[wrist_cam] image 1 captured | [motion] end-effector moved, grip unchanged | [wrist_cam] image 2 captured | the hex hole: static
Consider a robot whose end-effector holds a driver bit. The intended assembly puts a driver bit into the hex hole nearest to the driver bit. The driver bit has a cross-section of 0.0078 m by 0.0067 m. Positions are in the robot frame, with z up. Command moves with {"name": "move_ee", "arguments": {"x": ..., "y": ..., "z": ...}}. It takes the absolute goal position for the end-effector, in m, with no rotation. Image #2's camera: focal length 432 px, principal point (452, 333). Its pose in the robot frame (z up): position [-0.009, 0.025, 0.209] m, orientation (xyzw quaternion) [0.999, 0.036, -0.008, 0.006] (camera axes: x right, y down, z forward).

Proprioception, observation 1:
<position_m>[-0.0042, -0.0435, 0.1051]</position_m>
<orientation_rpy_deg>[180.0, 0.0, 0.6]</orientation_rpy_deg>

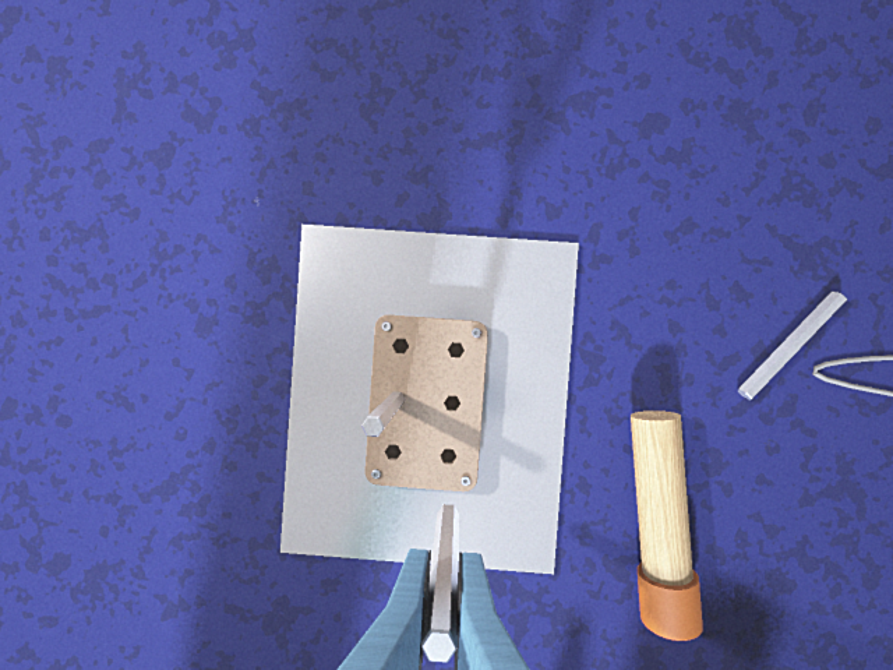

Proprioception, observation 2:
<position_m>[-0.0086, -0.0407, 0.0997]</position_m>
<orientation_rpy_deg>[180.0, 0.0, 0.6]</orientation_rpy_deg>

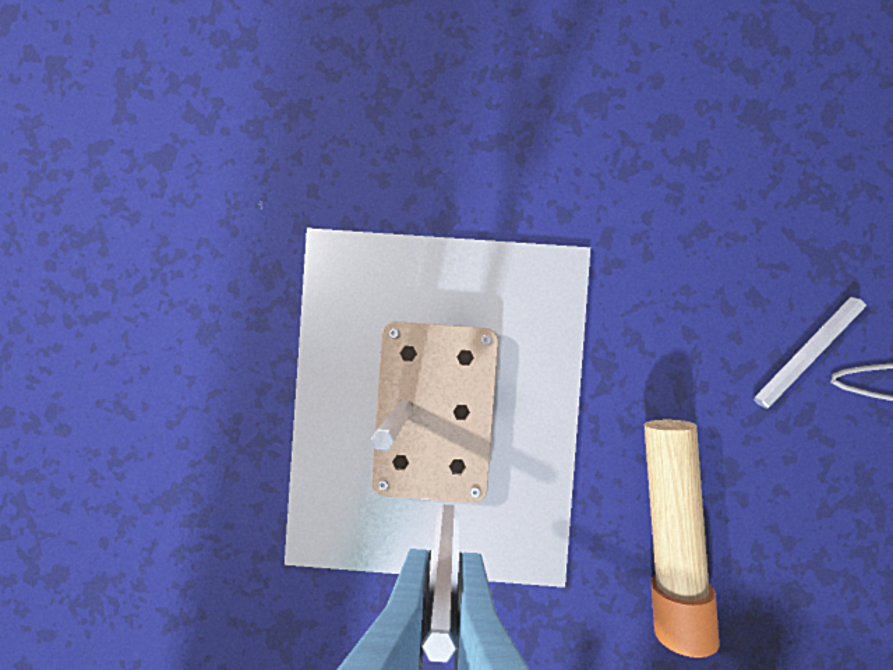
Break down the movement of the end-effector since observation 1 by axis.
[-0.0044, 0.0028, -0.0054]
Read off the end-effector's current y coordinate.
-0.0407 m
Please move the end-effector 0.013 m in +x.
{"name": "move_ee", "arguments": {"x": 0.0044, "y": -0.0407, "z": 0.0997}}
